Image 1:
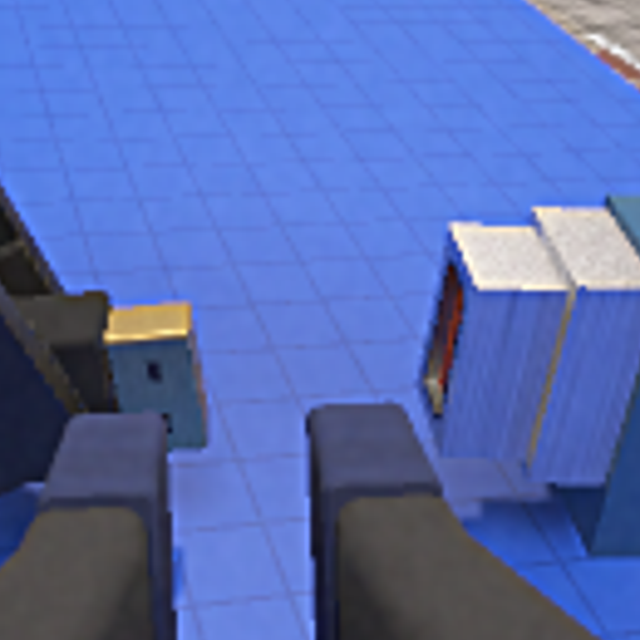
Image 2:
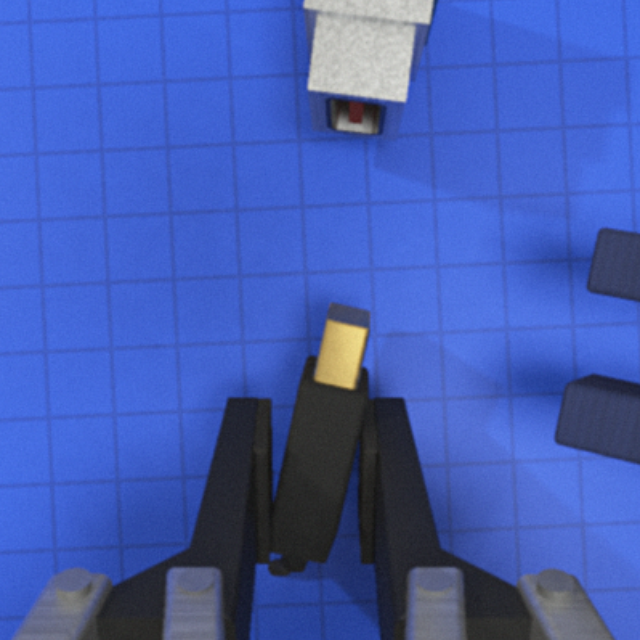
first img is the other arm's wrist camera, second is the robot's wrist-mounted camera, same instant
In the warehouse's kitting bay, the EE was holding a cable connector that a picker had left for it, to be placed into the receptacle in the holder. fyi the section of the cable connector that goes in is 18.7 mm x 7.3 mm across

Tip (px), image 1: (199, 375)
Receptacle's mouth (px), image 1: (444, 340)
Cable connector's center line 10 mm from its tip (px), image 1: (120, 382)
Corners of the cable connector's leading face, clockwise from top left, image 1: (189, 297), (209, 414), (208, 452), (187, 332)
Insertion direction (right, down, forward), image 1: [0.99, 0.05, 0.09]
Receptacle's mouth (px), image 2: (355, 117)
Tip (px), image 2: (349, 314)
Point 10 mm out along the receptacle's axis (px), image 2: (347, 178)
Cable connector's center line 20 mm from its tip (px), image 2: (324, 427)
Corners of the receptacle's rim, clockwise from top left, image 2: (330, 98), (381, 105), (377, 134), (331, 128)
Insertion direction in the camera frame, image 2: [0.13, -0.99, 0.00]
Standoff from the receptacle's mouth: 32 mm
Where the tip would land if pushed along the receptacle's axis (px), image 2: (373, 126)
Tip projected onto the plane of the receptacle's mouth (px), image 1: (443, 383)
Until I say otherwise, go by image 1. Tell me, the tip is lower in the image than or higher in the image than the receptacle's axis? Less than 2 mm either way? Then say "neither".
Lower
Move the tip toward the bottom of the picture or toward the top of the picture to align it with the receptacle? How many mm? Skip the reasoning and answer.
Up, 6 mm
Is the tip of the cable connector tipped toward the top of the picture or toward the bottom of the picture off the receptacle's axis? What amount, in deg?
Up, 7°
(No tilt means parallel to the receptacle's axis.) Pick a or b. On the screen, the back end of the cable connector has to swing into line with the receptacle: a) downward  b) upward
b
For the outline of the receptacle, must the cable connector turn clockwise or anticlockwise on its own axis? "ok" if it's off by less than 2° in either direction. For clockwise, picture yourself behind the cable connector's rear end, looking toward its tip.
ok
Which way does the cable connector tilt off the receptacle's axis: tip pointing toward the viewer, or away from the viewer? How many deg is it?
Toward, 12°
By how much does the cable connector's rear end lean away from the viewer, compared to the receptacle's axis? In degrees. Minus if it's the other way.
12
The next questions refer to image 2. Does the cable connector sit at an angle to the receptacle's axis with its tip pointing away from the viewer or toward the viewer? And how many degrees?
Toward, 13°
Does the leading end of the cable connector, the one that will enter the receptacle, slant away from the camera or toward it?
toward
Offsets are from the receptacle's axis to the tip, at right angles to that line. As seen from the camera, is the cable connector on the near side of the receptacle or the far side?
far
